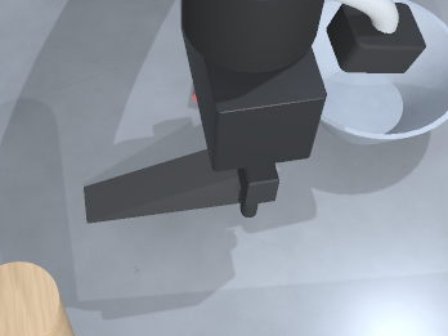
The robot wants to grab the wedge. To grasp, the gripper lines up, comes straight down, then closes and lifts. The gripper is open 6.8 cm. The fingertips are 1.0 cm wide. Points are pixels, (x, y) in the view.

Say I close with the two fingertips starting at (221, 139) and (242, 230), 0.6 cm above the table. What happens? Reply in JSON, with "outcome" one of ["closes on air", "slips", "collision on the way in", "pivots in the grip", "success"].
{"outcome": "success"}
